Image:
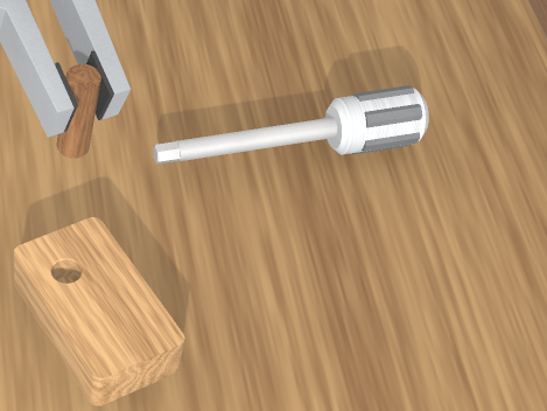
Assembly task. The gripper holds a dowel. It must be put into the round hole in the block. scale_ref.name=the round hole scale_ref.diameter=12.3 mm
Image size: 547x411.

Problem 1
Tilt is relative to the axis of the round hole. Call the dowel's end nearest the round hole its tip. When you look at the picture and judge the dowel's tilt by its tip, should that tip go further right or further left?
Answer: The tip should go further right.
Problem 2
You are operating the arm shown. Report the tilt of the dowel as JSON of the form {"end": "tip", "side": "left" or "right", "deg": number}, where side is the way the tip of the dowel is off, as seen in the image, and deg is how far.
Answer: {"end": "tip", "side": "left", "deg": 4}
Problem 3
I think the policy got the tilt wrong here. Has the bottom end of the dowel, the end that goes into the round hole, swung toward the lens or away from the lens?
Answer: away
